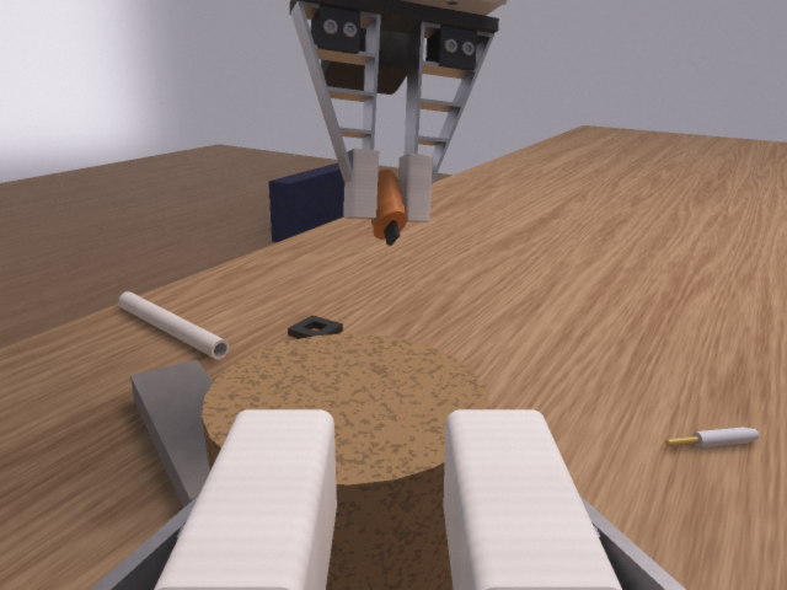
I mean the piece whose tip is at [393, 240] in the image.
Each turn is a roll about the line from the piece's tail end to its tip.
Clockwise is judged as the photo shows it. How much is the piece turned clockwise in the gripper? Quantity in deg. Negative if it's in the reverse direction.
15
